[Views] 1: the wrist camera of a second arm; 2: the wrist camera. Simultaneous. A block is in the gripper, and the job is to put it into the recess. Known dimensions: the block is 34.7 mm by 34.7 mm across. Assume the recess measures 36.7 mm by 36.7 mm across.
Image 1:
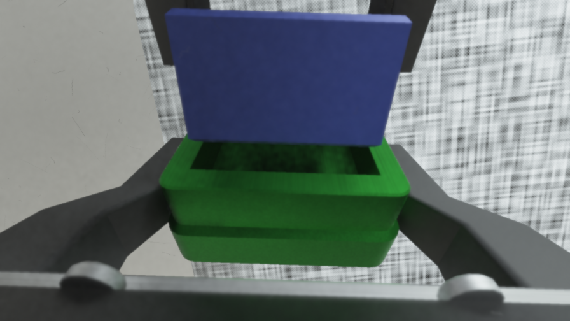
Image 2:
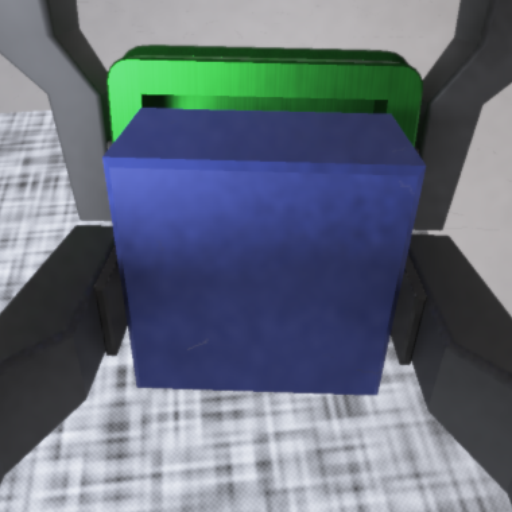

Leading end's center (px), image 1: (285, 114)
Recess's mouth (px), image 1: (286, 123)
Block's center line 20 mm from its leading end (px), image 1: (288, 18)
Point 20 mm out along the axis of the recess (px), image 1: (289, 35)
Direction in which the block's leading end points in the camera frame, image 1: [-0.03, 0.86, 0.50]
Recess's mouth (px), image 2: (260, 215)
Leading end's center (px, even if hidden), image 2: (262, 220)
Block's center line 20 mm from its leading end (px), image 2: (259, 293)
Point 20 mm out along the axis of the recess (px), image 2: (258, 264)
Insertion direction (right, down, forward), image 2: [0.02, -0.41, 0.91]
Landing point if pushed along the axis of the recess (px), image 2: (262, 214)
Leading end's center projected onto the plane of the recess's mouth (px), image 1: (285, 123)
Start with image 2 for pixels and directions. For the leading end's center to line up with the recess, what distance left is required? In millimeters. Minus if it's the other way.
0.3
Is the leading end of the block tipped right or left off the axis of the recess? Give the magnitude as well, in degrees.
0 degrees
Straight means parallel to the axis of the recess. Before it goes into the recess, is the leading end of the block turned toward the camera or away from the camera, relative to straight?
toward
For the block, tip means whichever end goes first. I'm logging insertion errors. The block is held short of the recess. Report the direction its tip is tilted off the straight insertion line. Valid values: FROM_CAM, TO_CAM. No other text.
TO_CAM
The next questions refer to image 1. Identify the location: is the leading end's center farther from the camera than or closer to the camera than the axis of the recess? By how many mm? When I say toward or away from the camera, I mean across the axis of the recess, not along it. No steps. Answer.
Closer, 0.1 mm
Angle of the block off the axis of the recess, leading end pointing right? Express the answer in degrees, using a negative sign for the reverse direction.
0
